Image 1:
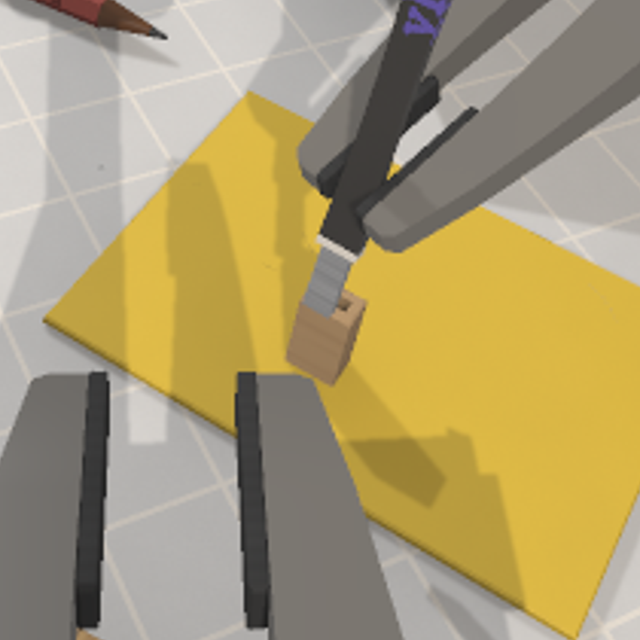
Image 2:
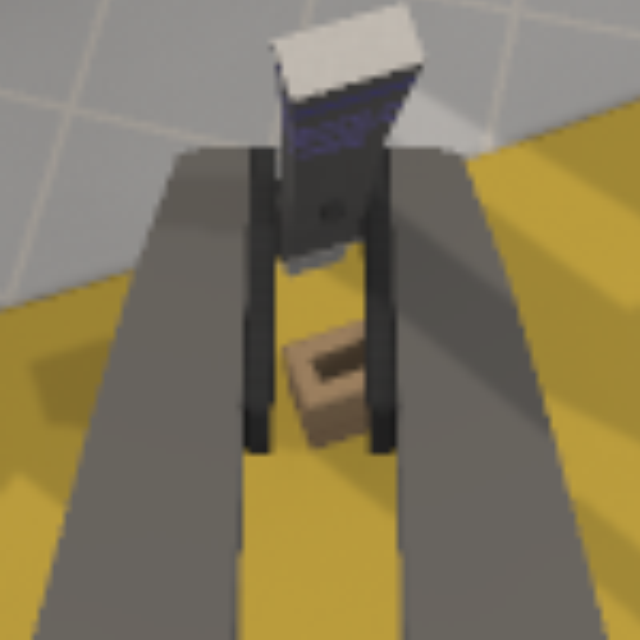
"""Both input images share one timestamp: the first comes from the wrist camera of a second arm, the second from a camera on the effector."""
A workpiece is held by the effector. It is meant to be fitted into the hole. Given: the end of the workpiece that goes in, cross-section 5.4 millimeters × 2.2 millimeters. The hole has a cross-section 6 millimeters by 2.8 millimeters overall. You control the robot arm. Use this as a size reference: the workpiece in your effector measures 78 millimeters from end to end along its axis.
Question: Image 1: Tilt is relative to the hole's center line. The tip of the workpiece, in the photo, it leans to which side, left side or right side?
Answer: left
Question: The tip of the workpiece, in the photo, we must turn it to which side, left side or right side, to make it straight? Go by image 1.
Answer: right
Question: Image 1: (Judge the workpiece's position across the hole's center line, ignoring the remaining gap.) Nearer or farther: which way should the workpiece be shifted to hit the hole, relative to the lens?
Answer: Farther
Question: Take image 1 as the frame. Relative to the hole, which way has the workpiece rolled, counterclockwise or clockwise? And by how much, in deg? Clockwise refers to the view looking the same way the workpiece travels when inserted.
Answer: Unclear from this view: somewhere between 11.0° clockwise and 17.0° counterclockwise. A closer look or another angle would help.
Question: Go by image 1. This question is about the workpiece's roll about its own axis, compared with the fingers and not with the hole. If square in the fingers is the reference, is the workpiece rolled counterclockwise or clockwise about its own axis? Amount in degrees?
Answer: Hard to tell from this view: somewhere between 8.0° counterclockwise and 36.0° counterclockwise. I'd look again from closer, or from another side.
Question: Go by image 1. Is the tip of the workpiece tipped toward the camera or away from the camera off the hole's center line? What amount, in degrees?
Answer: Toward, 9.7°
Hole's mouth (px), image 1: (334, 299)
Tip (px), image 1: (318, 308)
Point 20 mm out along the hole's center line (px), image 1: (354, 227)
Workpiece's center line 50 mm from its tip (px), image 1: (399, 75)
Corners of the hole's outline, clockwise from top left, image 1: (323, 286), (352, 302), (345, 312), (316, 296)
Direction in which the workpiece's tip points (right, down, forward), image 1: [-0.19, 0.81, 0.56]
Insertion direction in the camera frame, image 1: [-0.09, 0.73, 0.68]
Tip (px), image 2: (311, 258)
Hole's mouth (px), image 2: (343, 360)
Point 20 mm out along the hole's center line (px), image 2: (341, 302)
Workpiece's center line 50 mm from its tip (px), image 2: (330, 153)
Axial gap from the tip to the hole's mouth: 7.0 mm
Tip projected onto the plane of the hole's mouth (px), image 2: (313, 280)
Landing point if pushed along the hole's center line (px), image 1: (311, 332)
